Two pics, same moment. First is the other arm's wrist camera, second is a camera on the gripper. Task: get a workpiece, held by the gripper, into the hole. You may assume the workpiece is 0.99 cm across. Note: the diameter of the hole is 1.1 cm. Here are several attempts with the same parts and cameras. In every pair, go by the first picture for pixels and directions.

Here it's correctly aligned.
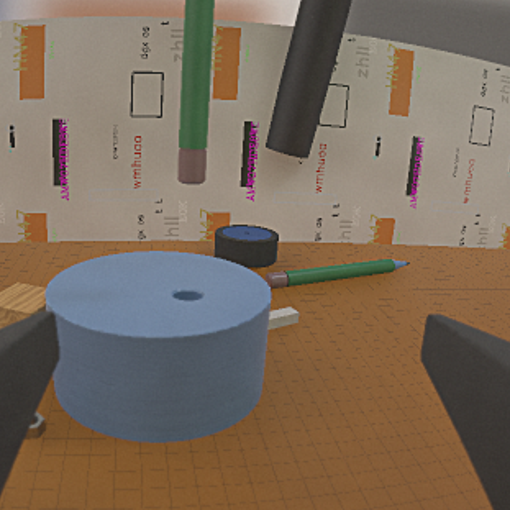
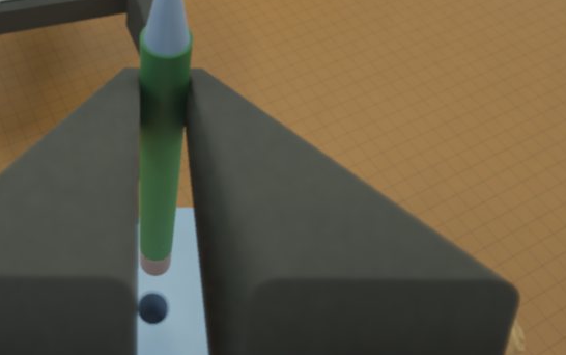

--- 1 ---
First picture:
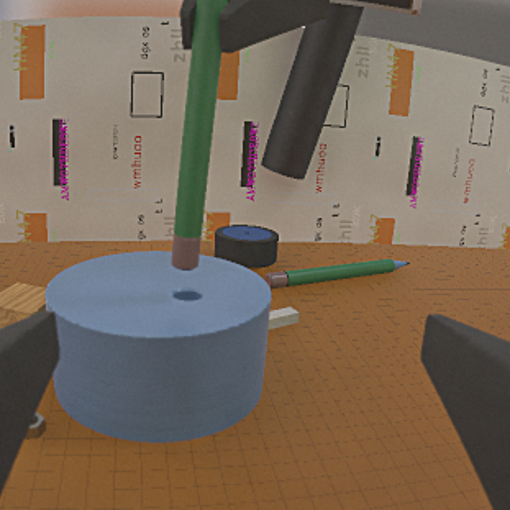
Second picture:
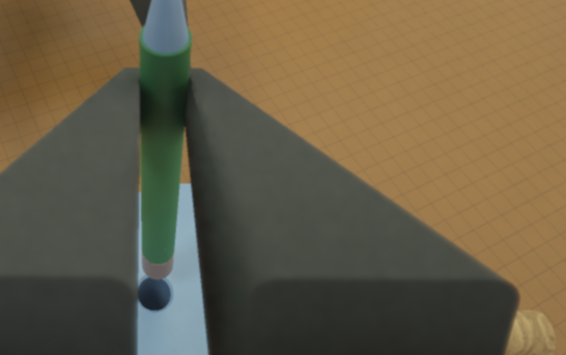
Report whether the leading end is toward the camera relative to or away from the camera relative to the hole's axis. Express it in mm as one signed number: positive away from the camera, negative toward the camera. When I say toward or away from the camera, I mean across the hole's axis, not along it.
-3.8

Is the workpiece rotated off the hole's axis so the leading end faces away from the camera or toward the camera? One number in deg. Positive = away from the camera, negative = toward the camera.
2

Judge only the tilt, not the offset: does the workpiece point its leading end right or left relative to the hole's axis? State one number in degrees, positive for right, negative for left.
-3

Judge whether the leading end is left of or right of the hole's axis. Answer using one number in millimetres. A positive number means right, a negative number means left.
-1.5

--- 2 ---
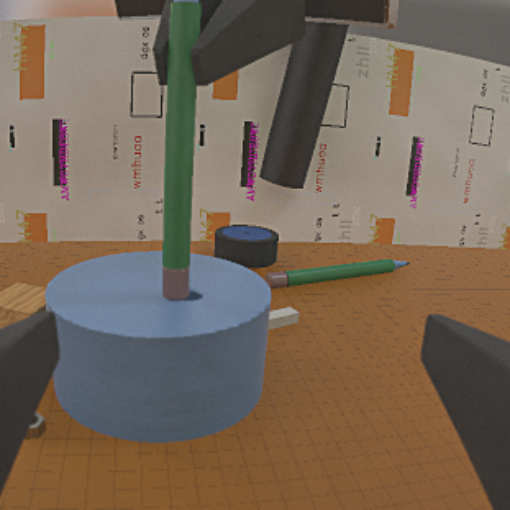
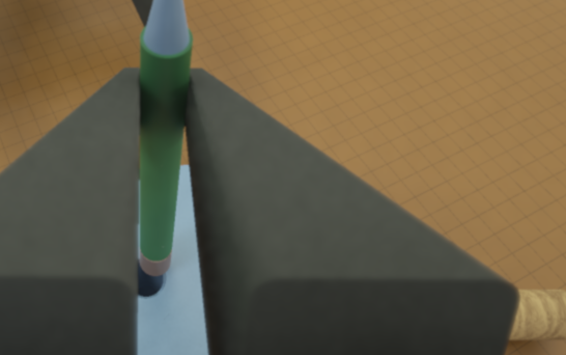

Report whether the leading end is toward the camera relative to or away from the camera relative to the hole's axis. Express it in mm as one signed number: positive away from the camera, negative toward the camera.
-3.6

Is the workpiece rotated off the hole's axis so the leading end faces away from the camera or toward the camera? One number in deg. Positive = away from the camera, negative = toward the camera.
0

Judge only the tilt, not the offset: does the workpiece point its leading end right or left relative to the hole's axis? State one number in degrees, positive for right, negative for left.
0

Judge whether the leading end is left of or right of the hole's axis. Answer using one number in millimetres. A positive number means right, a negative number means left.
-4.5
